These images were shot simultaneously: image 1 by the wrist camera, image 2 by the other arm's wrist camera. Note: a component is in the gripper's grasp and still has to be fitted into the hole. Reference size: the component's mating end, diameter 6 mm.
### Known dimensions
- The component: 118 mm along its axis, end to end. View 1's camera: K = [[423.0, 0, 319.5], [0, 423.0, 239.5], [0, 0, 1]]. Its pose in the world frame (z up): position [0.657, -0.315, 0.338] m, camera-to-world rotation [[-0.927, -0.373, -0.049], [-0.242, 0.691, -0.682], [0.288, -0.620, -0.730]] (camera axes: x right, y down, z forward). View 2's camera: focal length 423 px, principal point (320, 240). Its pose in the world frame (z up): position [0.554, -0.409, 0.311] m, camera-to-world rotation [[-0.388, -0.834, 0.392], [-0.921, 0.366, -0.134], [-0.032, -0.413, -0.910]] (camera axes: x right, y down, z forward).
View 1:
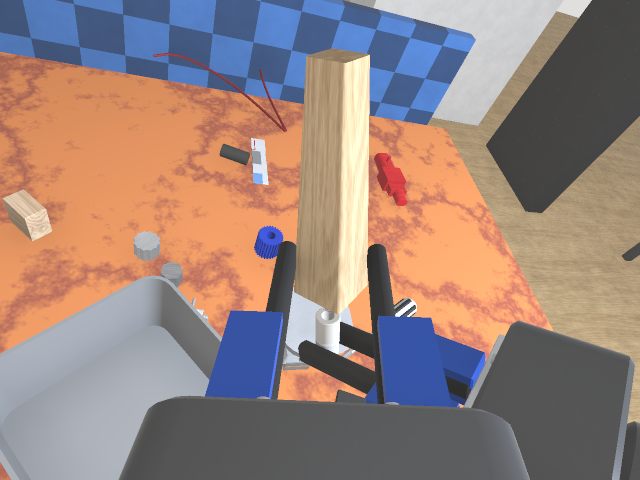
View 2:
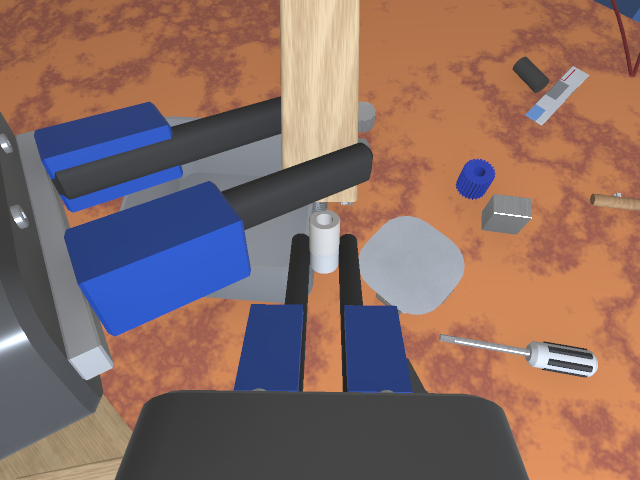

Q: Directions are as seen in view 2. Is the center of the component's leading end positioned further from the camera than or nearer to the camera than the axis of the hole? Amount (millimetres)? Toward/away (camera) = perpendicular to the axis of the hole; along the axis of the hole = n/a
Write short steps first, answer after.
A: View 2: tip at (320, 208), hole at (324, 219)
View 1: tip at (330, 308), hole at (328, 315)
Let g be the gap along the axis, d the offset away from view 2's camera, and s the offset to the right in view 2
s ≈ -1.8 mm
In view 2 it looks 4.3 mm out along the axis: 0.75 g + 0.66 d = 4.3
In view 1 it looks 1.1 mm across the axis (right is positive): -0.83 d + 0.55 s = 1.1
Solving: g = 7.9 mm, d = -2.5 mm
Final answer: nearer, 2.5 mm
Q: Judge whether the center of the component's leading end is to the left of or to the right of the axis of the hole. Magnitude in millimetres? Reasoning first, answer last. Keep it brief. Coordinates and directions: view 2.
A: Tip at (320, 208), hole at (324, 219)
Gap along the axis ≈ 7.9 mm
Pushed straight in, it lands at (320, 223)
Its miss has a component of 4.5 px to the left
Scale that way ≈ 2.46 px/mm
Offset = 4.5 / 2.46 = 1.8 mm
Final answer: left, 1.8 mm
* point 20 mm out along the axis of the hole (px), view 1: (328, 286)
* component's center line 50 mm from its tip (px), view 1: (333, 224)
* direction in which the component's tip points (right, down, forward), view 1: [-0.01, 0.81, 0.58]
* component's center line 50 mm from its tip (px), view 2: (320, 83)
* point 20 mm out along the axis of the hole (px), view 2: (325, 179)
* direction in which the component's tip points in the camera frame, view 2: [0.00, 0.72, 0.70]
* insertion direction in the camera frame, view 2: [0.00, 0.72, 0.70]
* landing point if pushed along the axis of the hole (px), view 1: (330, 319)
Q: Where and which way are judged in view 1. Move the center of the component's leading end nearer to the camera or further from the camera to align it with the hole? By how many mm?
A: further, 2.9 mm
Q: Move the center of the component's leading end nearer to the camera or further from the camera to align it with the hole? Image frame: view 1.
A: further
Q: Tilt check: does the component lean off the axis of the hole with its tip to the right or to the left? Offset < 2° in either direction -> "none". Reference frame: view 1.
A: none
